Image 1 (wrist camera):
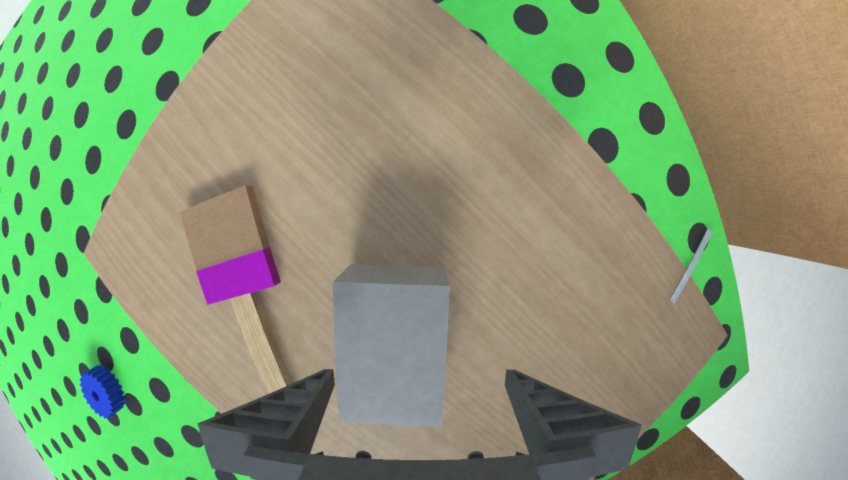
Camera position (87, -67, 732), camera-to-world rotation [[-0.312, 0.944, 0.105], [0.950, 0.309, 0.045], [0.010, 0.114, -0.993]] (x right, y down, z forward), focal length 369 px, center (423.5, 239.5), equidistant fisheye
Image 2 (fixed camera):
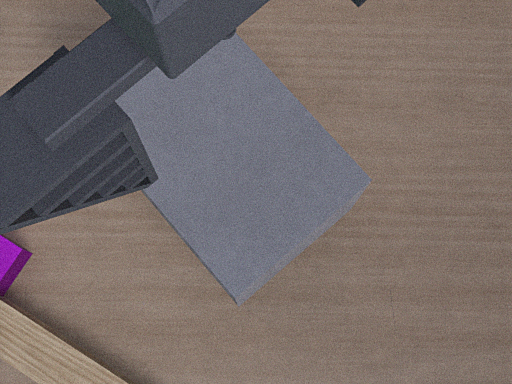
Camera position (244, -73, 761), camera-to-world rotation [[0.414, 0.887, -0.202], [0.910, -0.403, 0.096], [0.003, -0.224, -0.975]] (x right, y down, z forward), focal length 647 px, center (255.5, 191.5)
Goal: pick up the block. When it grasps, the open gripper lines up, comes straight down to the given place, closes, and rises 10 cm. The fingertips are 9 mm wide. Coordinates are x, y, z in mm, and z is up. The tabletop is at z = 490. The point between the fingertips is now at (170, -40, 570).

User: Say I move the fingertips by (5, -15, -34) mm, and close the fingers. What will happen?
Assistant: It's held firmly, and lifts cleanly.
